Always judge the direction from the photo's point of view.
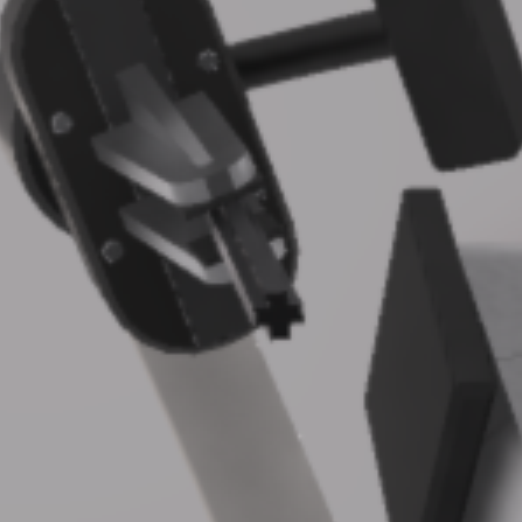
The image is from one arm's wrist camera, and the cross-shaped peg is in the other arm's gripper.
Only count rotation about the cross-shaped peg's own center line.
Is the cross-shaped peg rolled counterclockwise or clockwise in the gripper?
Clockwise
